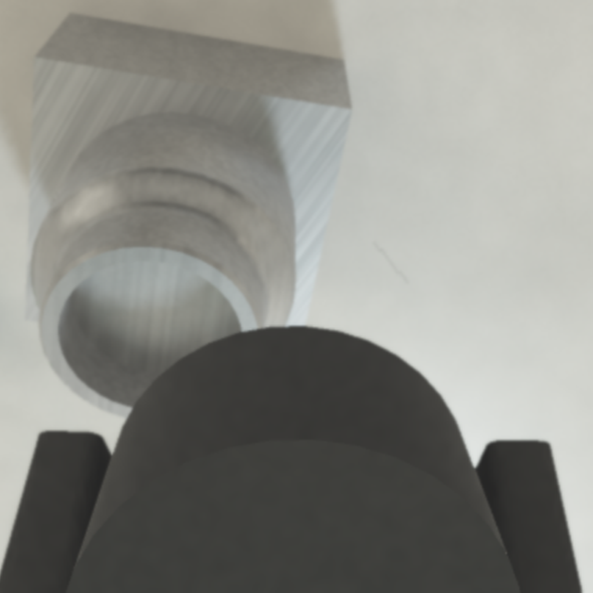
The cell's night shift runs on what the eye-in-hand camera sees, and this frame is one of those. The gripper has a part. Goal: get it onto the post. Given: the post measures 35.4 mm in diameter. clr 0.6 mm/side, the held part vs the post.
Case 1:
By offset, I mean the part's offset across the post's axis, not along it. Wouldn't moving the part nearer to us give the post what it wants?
No

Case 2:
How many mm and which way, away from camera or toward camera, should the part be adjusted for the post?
10.9 mm away from the camera.

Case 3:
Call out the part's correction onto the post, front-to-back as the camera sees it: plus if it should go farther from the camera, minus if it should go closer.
+10.9 mm

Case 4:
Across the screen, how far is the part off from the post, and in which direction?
20.8 mm to the right

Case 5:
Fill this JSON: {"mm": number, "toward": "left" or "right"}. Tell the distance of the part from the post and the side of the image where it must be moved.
{"mm": 20.8, "toward": "left"}

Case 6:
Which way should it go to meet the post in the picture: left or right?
Left

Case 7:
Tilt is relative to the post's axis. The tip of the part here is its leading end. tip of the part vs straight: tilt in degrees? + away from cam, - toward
+12°

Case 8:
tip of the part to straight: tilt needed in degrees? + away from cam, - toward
-12°
